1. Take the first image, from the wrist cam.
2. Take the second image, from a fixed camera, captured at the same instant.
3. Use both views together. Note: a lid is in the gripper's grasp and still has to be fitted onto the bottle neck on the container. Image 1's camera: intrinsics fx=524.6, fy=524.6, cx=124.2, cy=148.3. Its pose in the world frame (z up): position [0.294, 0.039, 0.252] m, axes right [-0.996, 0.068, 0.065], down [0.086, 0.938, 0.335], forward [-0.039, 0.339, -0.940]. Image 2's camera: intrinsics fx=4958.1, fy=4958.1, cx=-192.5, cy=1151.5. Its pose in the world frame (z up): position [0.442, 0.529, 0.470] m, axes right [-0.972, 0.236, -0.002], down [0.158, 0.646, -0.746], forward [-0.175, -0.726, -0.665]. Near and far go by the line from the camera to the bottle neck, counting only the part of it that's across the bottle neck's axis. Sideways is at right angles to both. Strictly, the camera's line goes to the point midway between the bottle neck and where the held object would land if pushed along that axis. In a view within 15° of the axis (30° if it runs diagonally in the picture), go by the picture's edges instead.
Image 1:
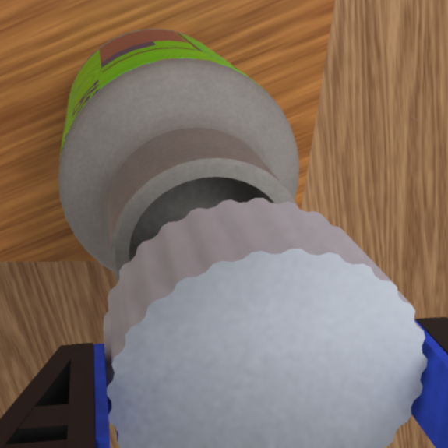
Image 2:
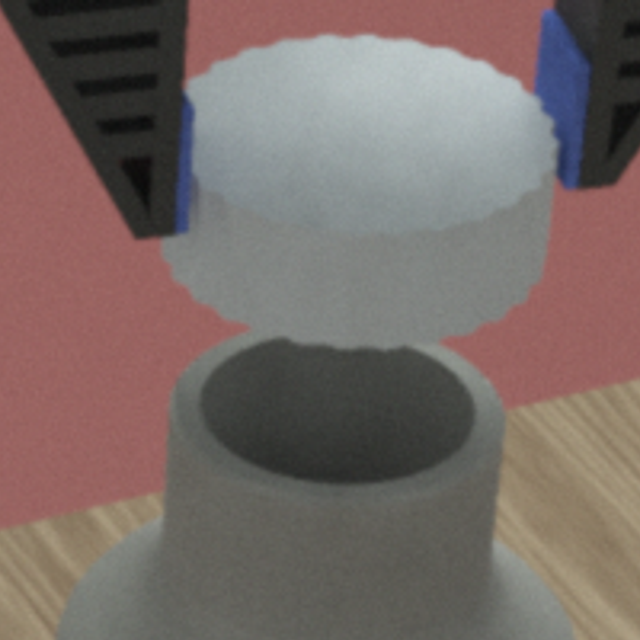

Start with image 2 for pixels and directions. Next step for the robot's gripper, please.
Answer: It's lined up and straight, so push it straight on.
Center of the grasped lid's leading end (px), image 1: [239, 321]
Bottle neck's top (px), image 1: [209, 251]
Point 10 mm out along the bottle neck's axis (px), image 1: [221, 281]
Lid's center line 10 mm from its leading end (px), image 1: [259, 369]
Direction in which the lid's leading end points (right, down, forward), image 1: [-0.07, -0.33, 0.94]
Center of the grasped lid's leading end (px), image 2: [352, 245]
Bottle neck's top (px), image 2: [337, 406]
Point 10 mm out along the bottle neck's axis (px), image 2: [343, 329]
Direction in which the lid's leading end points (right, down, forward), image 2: [0.00, 0.75, 0.67]
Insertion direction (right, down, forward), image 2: [0.00, 0.75, 0.67]
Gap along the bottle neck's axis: 21 mm
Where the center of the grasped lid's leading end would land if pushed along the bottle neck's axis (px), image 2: [339, 407]
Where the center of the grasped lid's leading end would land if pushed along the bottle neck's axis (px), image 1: [209, 251]
